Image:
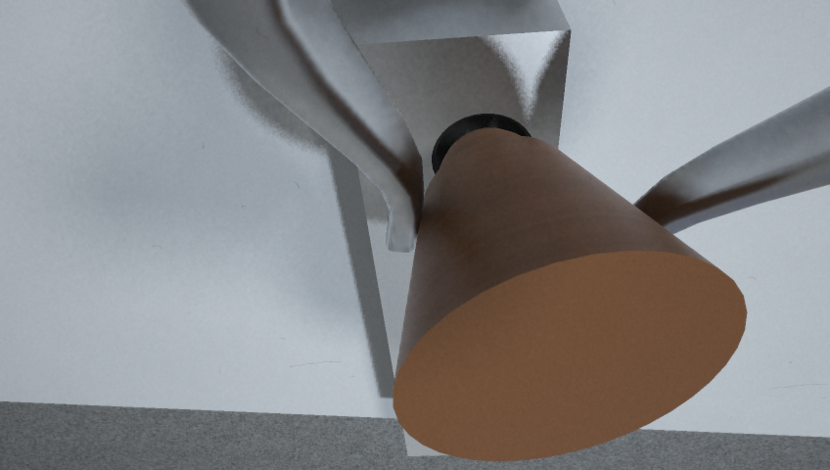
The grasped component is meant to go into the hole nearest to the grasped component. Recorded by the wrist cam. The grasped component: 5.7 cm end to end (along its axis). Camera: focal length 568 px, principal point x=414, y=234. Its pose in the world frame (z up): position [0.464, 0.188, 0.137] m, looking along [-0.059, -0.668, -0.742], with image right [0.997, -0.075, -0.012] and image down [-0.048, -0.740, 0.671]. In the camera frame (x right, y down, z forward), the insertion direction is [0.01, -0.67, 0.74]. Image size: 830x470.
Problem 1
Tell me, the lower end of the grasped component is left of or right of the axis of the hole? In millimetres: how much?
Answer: 0 mm
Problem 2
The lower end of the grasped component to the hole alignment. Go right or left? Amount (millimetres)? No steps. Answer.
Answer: 0 mm
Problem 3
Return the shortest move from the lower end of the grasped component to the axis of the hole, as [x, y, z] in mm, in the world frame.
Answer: [0.4, -2.0, 0.0]
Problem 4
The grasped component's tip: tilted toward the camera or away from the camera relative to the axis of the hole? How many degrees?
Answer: 3° toward
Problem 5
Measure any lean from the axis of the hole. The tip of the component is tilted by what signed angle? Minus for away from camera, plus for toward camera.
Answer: +3°
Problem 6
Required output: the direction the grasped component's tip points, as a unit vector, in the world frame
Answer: [-0.16, 0.03, -0.99]
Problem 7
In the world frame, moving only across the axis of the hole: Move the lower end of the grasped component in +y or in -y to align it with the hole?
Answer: -y
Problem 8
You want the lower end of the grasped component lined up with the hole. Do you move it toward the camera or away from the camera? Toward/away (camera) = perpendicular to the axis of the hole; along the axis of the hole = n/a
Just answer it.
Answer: away
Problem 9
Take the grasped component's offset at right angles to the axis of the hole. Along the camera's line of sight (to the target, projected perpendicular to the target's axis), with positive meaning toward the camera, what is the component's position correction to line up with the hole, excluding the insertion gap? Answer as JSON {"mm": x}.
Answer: {"mm": -2}
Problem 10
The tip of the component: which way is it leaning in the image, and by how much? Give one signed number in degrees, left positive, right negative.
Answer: 9°
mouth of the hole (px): x=483, y=159
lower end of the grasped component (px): x=483, y=162
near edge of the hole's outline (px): x=477, y=118
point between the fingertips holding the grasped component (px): x=505, y=248
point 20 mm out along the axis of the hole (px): x=490, y=214
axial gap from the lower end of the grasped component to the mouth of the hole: 4 mm
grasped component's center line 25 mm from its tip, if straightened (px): x=493, y=236
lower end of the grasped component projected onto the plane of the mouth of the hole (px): x=481, y=152
